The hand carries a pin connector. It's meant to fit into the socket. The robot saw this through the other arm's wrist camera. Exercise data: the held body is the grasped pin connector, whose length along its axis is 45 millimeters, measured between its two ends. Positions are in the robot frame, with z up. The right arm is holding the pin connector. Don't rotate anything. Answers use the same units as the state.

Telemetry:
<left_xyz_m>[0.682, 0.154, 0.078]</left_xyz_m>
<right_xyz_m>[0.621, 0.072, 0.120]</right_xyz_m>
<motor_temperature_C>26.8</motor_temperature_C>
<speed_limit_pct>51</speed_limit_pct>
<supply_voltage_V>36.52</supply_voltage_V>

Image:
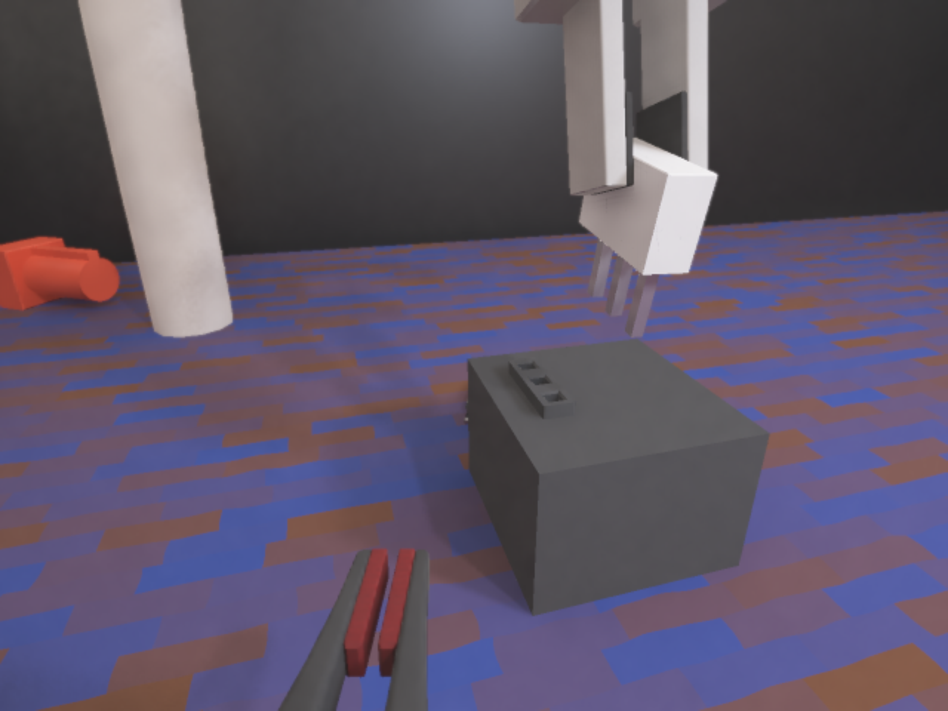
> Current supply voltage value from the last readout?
36.52 V
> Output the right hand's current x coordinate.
0.621 m
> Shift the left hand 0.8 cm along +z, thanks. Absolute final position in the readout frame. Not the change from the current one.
[0.682, 0.154, 0.086]
